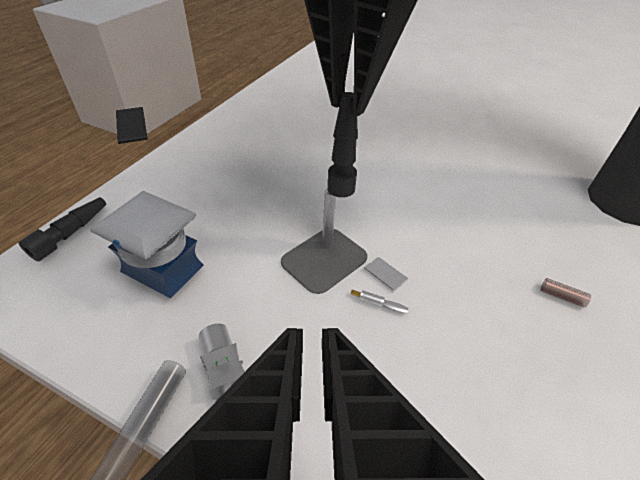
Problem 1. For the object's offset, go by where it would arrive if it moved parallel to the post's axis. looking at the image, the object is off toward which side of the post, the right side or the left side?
the right side
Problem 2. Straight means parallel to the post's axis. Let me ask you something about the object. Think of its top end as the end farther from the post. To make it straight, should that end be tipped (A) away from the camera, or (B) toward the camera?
B
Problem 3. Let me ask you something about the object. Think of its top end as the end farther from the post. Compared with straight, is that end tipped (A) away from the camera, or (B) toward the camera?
A
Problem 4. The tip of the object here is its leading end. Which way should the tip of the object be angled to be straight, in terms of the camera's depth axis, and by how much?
Away from the camera, 2.1°
